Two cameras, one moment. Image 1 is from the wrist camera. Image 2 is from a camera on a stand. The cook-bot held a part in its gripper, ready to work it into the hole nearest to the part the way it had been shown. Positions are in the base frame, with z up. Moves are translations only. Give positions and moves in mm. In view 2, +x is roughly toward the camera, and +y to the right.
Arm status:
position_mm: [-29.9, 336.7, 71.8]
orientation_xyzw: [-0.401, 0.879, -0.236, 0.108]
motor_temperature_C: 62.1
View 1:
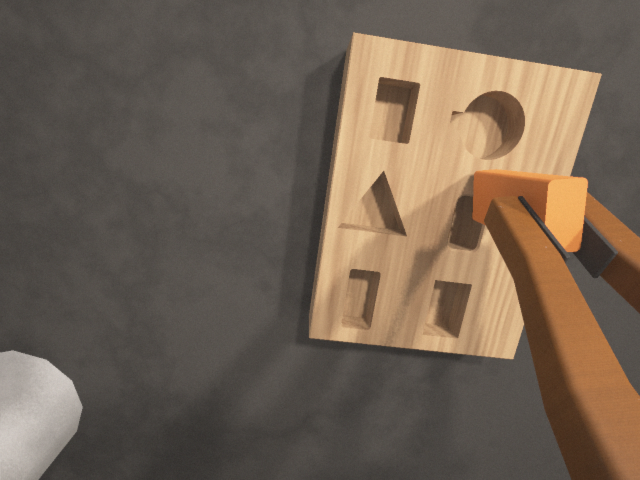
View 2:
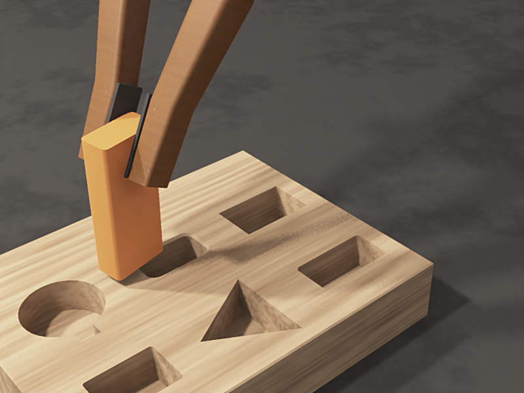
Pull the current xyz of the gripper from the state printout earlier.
[-29.9, 336.7, 71.8]
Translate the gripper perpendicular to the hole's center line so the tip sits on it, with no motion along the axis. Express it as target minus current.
[-6.8, 14.5, 0.0]
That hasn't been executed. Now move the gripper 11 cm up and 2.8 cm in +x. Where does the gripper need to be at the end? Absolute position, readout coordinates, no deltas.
[-1.9, 336.7, 181.8]
